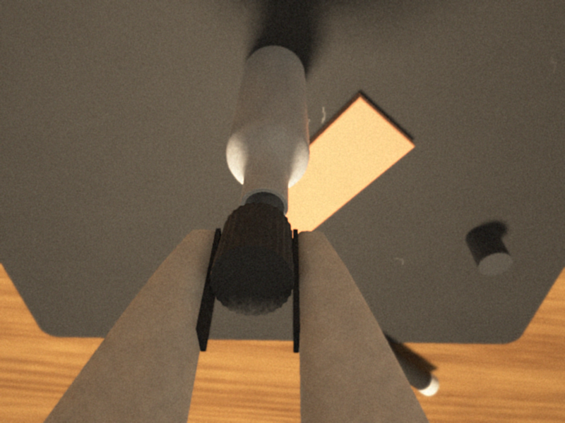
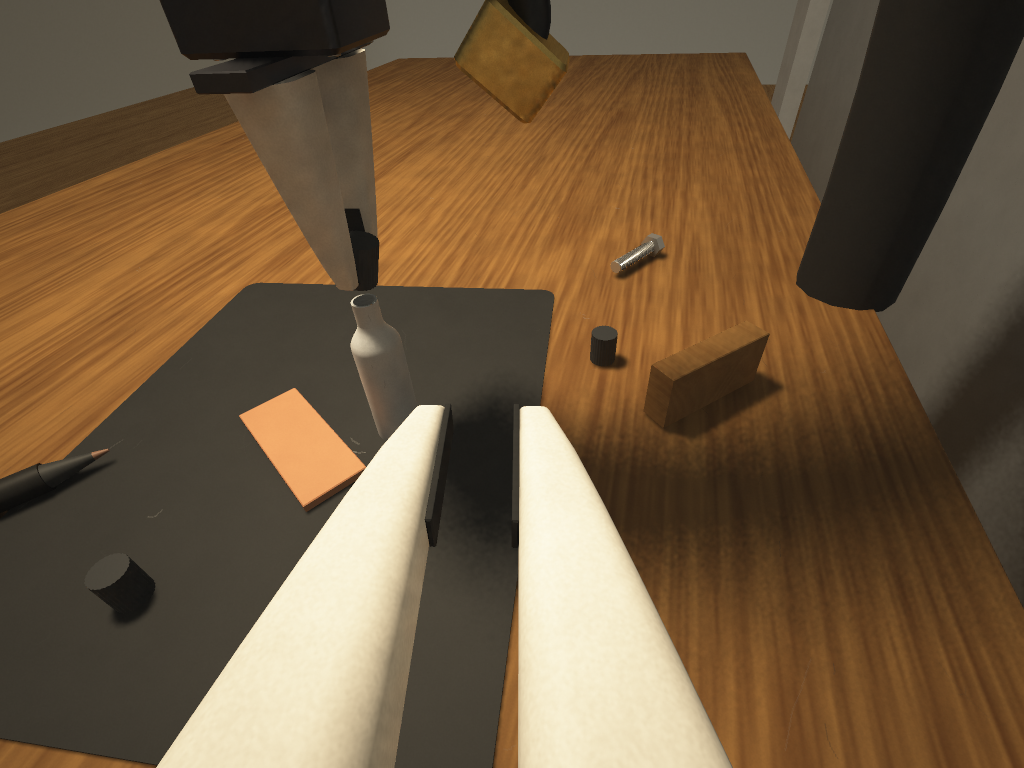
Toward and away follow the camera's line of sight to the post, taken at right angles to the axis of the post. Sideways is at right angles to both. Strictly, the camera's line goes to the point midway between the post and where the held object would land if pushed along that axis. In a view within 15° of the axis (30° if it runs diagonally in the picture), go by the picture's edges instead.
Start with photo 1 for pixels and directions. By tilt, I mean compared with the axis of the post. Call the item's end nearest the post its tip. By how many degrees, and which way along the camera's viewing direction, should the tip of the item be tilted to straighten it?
16° toward the camera

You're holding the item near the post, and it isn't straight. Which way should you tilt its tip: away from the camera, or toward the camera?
toward

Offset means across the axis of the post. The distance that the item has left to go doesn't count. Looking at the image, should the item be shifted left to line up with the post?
No
